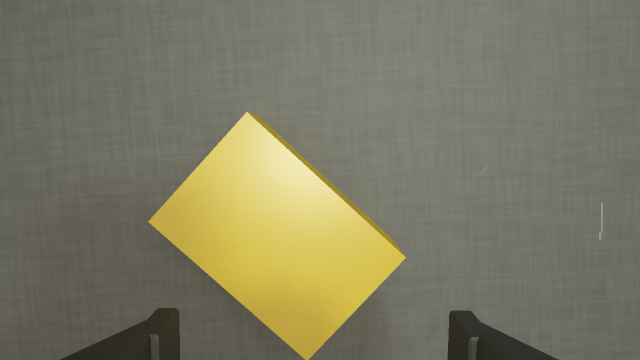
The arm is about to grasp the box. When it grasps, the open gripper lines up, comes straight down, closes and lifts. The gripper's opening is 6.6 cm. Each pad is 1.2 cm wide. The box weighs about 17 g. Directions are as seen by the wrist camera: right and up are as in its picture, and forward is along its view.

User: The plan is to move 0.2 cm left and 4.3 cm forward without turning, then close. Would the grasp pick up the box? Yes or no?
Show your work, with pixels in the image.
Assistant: Open fingertips: (211, 294) and (408, 295)
Their height above the table: 0.7 cm
Way in: clear.
The fingers overlap it by 1.6 cm from their tips.
They meet a corner or a slope.
That's too steep for friction to hold.
Answer: No
